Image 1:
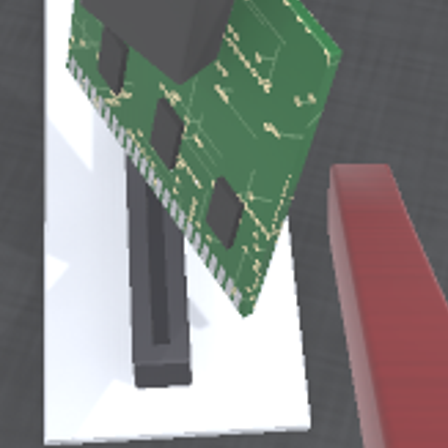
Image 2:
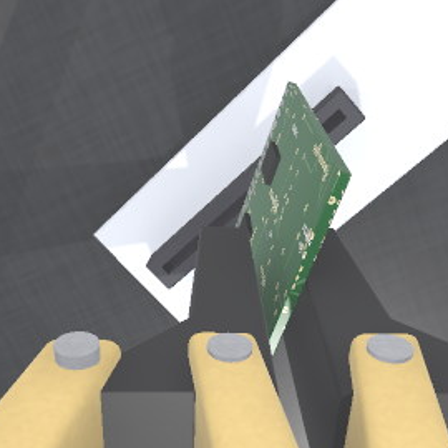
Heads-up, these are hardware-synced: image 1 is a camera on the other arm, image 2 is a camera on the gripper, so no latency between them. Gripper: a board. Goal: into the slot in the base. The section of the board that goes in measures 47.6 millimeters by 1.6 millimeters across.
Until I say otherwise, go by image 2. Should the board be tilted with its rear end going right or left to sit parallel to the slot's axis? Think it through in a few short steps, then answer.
Leading end at [249, 199]
50 mm back along its center line: [271, 327]
If it were straight, that would be at [231, 288]
The difference has a component of 40.7 px right
At about 7.45 px/mm, that's 40.7 / 7.45 = 5.5 mm
Its rear end leans asin(5.5 / 50) = 6° that way, so its leading end points left
So: Left
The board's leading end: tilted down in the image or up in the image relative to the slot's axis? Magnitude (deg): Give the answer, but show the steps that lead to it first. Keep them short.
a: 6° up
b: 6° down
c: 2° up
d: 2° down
Leading end at [249, 199]
50 mm back along its center line: [271, 327]
If it were straight, that would be at [231, 288]
The difference has a component of 38.3 px down in the image
At about 6.87 px/mm, that's 38.3 / 6.87 = 5.6 mm
Its rear end leans asin(5.6 / 50) = 6° that way, so its leading end points up in the image
So: a
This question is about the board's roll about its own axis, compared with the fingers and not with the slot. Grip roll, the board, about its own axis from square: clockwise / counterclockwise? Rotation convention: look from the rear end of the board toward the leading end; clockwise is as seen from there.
Clockwise
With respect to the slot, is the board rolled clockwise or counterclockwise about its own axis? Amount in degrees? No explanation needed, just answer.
Counterclockwise, 29°
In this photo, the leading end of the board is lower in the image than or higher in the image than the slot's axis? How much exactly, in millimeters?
Lower, 0.1 mm
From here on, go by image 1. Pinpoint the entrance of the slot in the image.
[153, 193]
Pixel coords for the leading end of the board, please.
[154, 185]
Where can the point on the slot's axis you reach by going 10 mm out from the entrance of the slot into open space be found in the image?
[151, 151]
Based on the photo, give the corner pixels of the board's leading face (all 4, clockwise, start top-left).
[67, 70], [77, 66], [250, 311], [240, 316]
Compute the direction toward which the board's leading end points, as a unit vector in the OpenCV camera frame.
[-0.16, 0.58, 0.80]
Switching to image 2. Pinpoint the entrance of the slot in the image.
[248, 196]
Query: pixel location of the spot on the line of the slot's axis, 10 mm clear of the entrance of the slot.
[246, 209]
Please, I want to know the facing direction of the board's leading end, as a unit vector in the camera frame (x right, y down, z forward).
[0.01, -0.48, 0.87]
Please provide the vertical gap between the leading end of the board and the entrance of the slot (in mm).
1.9 mm
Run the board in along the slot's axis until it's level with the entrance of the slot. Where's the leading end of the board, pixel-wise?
[249, 197]
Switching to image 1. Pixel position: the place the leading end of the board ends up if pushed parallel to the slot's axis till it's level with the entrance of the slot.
[155, 193]
